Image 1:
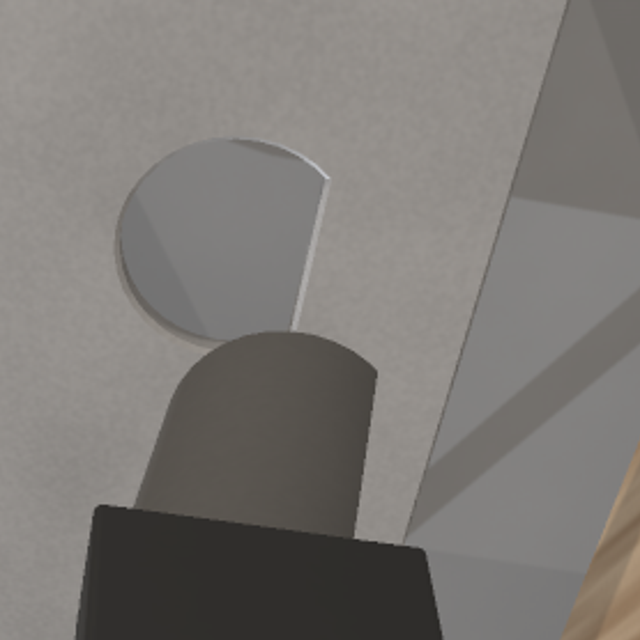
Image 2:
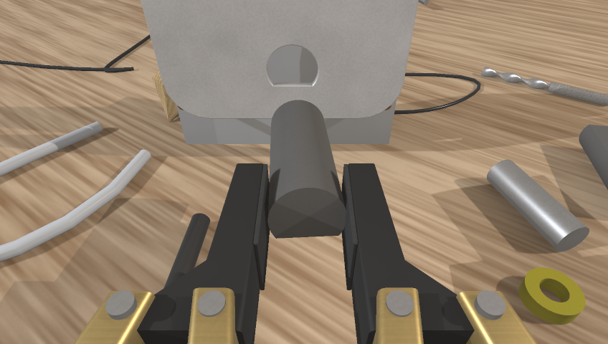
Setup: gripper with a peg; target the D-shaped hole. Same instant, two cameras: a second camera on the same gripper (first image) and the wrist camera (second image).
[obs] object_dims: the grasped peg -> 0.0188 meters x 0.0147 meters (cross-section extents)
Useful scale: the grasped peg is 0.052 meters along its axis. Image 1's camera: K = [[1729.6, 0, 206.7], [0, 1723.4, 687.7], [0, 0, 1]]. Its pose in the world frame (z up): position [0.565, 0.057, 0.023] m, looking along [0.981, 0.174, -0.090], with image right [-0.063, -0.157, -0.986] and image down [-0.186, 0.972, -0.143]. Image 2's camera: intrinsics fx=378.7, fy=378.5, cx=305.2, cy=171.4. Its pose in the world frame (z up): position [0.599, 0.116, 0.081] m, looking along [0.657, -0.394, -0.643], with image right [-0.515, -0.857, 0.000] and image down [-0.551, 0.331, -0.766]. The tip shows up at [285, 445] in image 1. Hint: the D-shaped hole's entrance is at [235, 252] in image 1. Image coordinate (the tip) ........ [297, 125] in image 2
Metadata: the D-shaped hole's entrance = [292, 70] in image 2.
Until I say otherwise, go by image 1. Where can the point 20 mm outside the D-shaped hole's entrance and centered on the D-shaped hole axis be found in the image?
[231, 365]

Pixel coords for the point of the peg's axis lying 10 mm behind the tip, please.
[271, 511]

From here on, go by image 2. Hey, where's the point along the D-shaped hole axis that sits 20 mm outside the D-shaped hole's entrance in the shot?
[291, 94]

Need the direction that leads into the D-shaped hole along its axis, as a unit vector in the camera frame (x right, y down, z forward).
[0.00, -0.64, 0.77]

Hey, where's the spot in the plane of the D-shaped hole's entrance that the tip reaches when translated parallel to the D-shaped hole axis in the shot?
[299, 79]

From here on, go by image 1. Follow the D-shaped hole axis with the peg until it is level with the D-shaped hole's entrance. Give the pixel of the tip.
[282, 232]

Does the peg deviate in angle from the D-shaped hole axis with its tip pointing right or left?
right

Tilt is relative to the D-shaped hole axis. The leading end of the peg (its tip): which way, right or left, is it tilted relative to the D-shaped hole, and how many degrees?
Right, 7°

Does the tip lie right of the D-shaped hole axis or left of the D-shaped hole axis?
right

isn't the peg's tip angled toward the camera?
no

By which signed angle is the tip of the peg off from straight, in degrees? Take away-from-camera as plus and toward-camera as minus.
+5°

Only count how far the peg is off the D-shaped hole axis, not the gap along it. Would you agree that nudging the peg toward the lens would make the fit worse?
Yes

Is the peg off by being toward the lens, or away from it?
Toward the lens, 2 mm.
